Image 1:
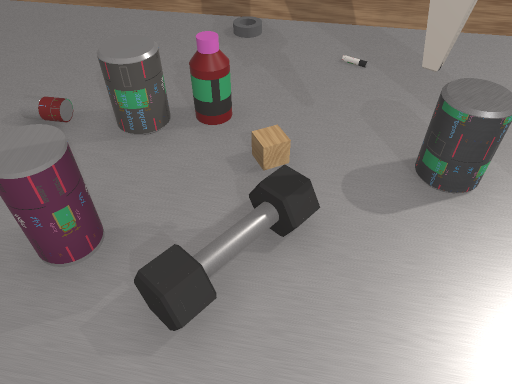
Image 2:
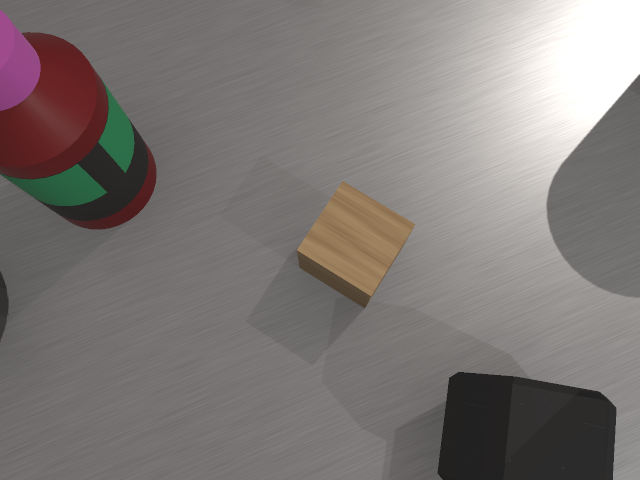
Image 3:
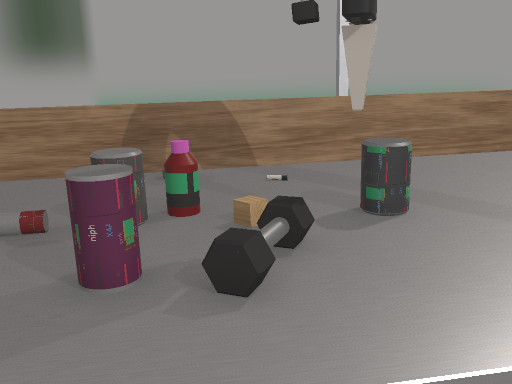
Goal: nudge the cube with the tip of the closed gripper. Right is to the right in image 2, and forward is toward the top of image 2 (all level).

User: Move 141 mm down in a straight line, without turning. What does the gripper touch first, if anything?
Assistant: Nothing
